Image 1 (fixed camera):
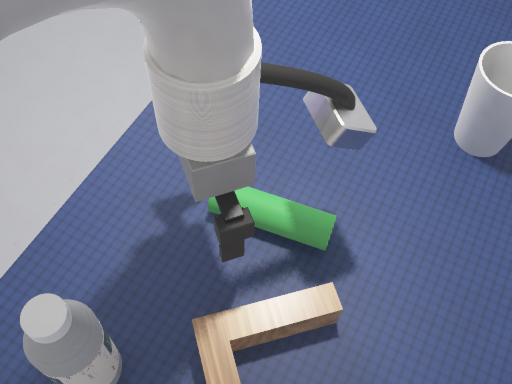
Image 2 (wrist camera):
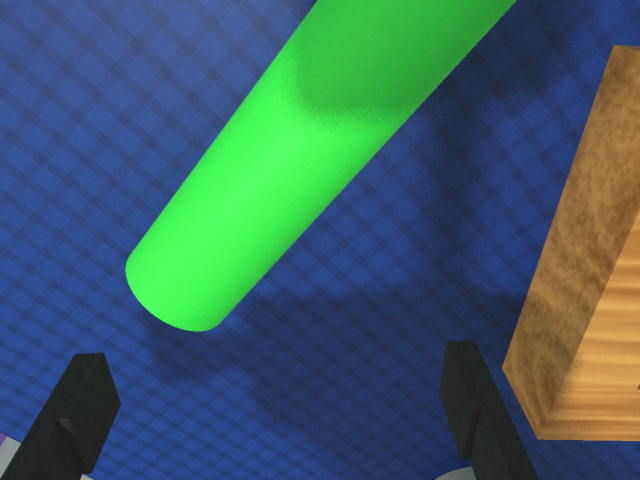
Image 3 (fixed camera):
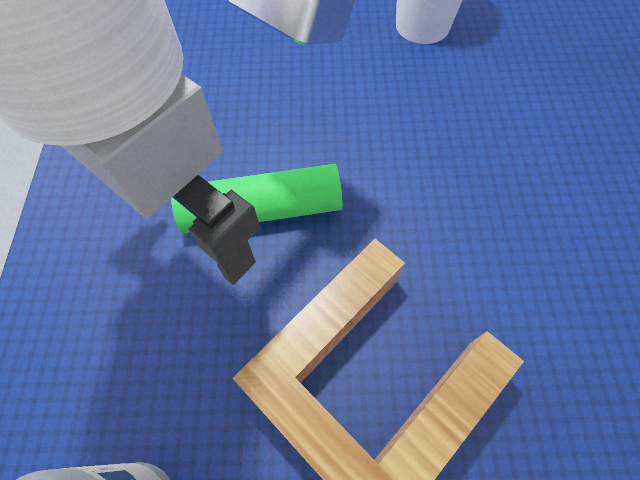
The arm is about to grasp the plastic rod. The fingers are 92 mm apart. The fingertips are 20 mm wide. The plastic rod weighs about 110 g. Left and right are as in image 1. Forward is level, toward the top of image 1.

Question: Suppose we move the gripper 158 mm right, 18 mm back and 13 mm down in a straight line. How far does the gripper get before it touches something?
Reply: All the way
